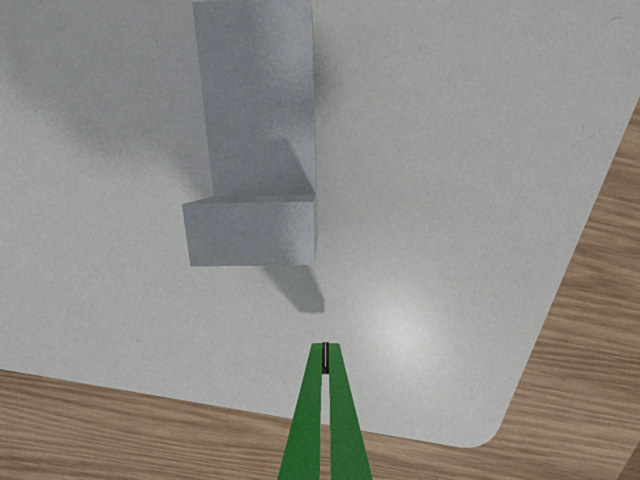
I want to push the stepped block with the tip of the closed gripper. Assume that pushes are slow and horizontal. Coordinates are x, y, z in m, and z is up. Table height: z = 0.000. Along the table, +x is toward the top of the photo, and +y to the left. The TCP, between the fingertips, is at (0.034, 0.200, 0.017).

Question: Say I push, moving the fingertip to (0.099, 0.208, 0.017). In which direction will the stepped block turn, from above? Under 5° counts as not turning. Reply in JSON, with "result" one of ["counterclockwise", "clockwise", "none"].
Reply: {"result": "counterclockwise"}
